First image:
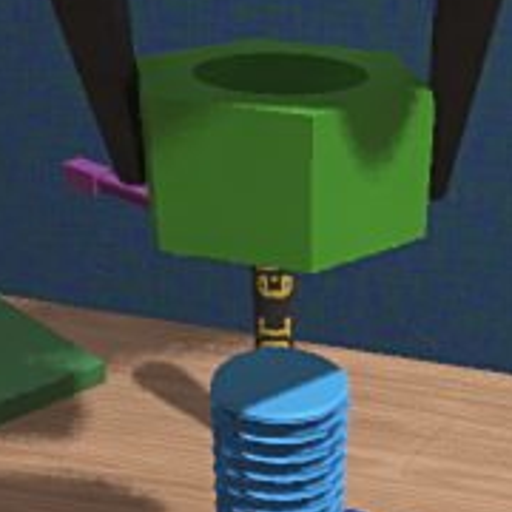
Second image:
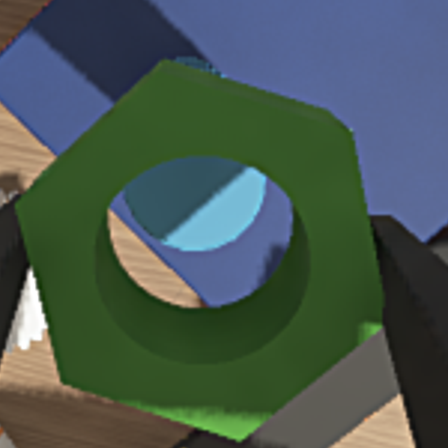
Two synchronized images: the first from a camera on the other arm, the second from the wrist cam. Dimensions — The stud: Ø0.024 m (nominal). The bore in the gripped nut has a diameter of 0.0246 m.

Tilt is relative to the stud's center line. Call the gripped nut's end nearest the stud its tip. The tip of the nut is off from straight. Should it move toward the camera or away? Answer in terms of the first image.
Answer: away
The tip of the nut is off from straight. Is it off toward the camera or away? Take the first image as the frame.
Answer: toward
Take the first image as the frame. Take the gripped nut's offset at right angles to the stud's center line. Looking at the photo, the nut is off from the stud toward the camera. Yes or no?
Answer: No
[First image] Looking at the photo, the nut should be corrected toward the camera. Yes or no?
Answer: Yes
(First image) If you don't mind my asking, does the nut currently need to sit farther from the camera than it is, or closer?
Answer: closer
